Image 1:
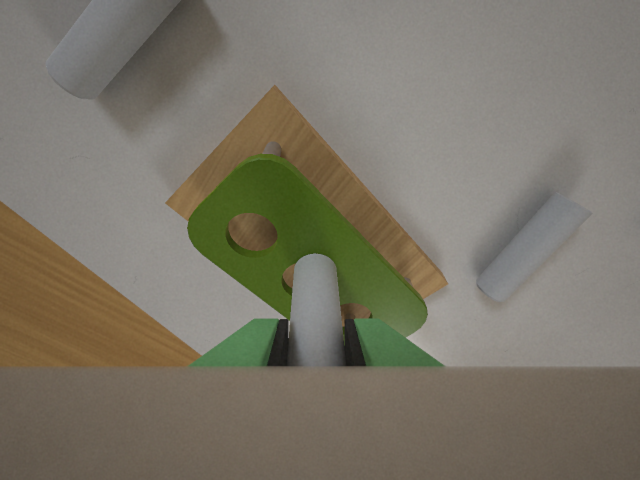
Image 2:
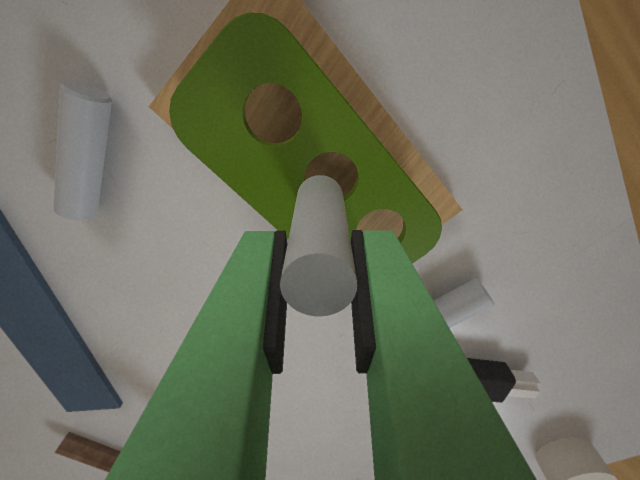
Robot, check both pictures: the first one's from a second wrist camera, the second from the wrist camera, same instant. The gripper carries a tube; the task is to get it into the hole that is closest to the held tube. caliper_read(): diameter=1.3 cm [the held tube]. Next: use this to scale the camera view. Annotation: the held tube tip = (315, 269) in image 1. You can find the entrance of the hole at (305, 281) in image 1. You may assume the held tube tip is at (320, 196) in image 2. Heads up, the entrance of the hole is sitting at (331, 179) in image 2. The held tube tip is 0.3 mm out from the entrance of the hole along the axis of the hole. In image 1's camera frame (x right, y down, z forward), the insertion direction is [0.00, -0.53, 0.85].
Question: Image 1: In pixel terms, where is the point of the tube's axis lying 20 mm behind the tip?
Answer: (315, 316)
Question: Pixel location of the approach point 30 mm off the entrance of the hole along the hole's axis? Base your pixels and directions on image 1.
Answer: (301, 360)
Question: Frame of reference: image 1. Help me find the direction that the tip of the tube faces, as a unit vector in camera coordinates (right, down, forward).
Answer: [-0.01, -0.54, 0.84]
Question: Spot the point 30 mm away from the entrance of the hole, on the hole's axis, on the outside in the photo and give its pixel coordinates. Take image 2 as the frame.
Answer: (336, 227)
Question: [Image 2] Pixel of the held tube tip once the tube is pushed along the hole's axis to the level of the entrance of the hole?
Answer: (320, 196)
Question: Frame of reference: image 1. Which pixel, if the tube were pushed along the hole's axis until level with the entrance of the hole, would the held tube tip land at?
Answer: (315, 268)
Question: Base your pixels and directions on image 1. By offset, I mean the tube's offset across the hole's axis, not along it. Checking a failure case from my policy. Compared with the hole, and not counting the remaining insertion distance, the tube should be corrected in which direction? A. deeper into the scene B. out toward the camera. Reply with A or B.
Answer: A
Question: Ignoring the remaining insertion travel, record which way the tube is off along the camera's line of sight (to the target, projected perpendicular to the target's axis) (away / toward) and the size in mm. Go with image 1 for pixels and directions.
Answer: Toward, 5.1 mm
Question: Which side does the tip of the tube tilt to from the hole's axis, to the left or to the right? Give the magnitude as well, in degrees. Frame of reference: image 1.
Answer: 0.6° left
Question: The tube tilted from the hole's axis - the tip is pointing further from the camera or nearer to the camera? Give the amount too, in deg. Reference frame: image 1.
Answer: 0.9° nearer
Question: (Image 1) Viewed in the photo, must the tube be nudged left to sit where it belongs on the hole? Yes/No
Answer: Yes
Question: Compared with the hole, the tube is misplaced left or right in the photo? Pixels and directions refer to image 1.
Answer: Right
